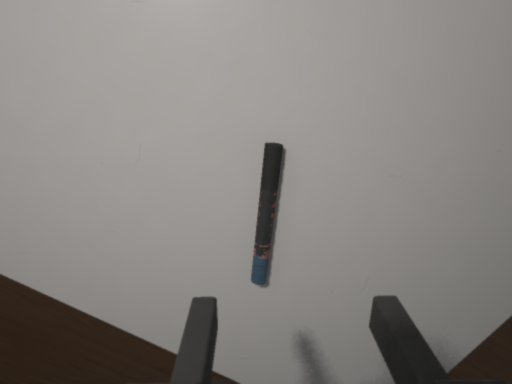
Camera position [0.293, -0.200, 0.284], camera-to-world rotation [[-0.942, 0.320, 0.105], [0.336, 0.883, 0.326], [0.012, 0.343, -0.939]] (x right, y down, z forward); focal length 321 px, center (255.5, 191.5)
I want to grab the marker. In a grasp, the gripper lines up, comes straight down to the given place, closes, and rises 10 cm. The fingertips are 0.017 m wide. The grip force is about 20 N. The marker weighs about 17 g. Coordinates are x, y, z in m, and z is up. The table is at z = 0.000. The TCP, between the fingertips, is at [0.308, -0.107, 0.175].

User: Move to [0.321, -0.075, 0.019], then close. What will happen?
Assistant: The fingers miss it, and close on air.

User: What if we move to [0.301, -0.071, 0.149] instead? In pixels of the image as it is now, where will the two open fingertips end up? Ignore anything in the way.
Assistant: [258, 326] and [379, 325]
